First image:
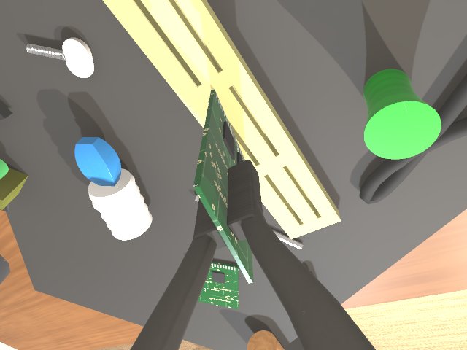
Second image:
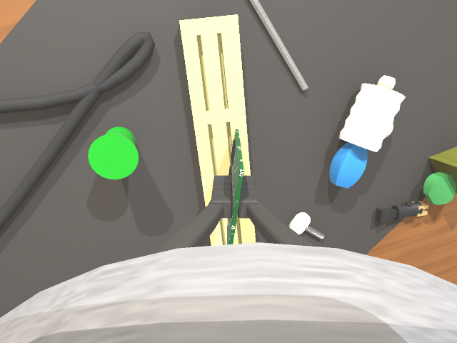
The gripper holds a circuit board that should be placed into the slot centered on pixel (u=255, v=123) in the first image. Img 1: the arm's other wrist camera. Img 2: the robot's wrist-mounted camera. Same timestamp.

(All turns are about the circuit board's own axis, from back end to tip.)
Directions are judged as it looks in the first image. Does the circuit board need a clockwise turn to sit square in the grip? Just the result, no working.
no

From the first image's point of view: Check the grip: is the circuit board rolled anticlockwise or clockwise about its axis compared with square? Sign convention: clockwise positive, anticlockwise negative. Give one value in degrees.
+7
